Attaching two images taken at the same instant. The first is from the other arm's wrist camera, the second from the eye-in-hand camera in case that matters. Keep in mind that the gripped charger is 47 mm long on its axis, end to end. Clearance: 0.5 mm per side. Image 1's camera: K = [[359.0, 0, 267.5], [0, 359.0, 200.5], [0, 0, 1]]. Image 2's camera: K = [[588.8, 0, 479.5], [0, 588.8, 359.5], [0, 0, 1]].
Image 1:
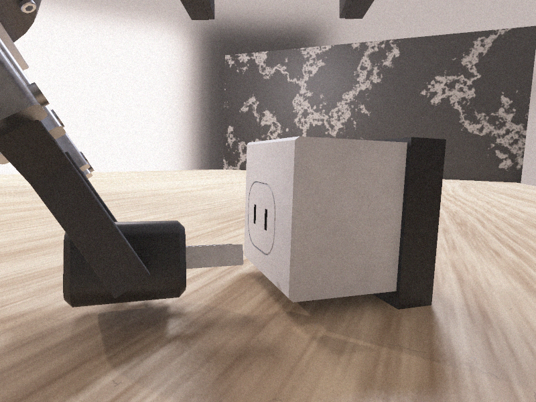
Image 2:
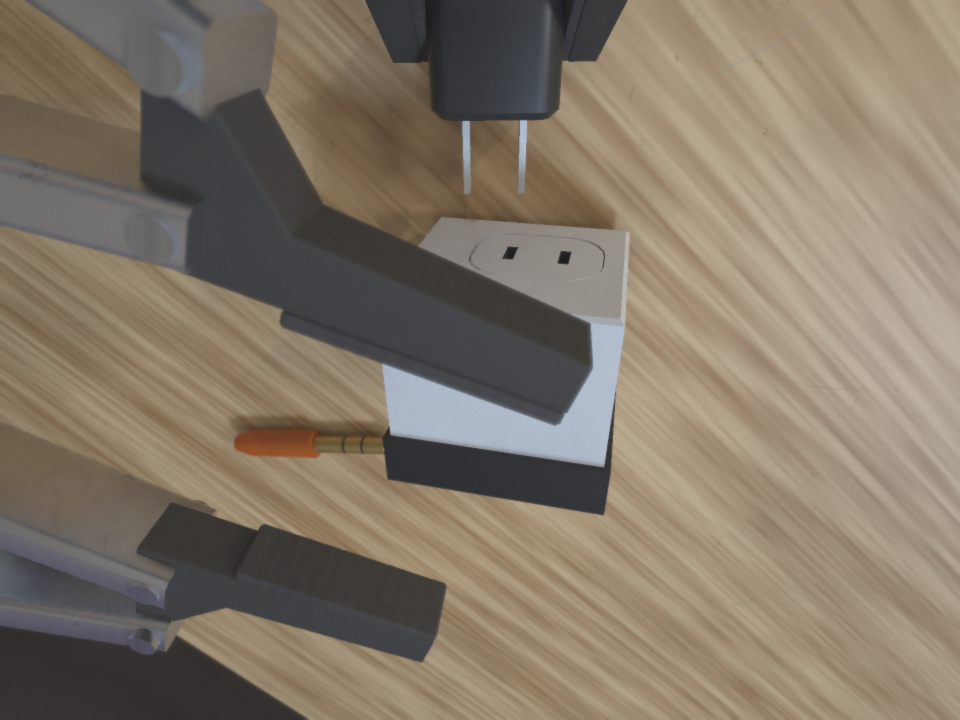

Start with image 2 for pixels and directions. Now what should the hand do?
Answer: Roll the gripped charger 13° clockwise, as seen from its tail end. Shift the gripped charger 10.6 mm right and 11.7 mm closer to the camera. Then push it straight in.
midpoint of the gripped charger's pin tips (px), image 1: (237, 253)
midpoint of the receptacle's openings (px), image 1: (260, 216)
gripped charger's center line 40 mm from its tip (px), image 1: (101, 261)
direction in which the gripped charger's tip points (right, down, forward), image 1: [0.94, -0.01, 0.33]
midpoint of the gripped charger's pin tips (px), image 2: (494, 190)
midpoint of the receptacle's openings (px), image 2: (537, 255)
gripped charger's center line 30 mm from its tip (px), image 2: (494, 49)
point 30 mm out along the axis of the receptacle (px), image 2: (544, 118)
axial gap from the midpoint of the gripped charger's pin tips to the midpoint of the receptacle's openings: 11.4 mm
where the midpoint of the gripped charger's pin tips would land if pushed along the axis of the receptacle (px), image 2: (493, 235)
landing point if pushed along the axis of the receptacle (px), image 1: (270, 251)
